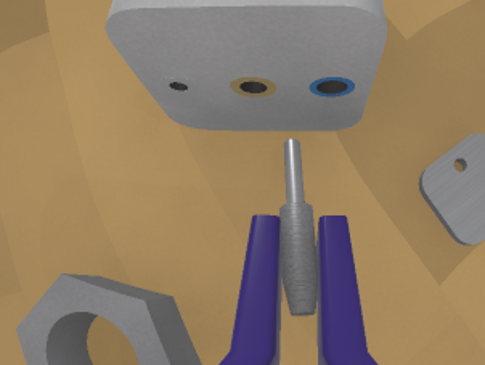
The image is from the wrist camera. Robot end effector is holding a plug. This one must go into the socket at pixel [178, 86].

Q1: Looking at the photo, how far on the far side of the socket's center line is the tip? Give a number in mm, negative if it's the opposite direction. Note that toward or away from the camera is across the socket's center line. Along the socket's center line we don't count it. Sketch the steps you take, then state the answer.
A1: Tip at [291, 141], socket at [178, 86]
Gap along the axis ≈ 7.0 mm
Pushed straight in, it lands at [292, 115]
Its miss has a component of 18.7 px away from the camera
Scale that way ≈ 1.69 px/mm
Offset = 18.7 / 1.69 = 11.1 mm
=> 11.1

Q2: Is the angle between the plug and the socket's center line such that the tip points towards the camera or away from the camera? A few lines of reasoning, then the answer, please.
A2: If it were straight, the plug would be seen about 72° from end-on
It's seen about 56° from end-on
Its back end leans 72 - 56 = 16° towards the camera, so its tip points away from the camera
=> away

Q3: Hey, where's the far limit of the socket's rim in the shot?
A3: [179, 90]

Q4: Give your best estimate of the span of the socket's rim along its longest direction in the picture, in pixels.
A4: 19

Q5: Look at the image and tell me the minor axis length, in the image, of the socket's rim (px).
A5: 8

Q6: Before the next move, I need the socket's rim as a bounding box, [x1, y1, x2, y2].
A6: [169, 82, 188, 90]

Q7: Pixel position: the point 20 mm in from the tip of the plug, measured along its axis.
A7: [296, 217]

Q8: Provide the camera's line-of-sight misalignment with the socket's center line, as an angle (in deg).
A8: 66
